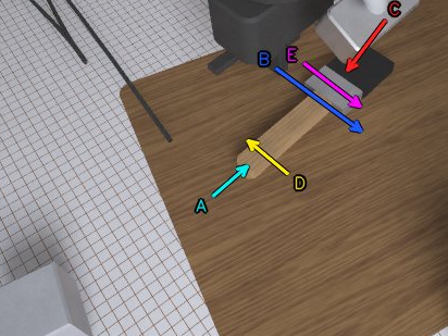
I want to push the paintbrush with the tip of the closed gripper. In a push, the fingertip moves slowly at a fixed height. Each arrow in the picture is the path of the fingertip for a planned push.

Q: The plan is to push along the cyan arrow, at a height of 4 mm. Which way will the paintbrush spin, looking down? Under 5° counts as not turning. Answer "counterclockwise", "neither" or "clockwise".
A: neither
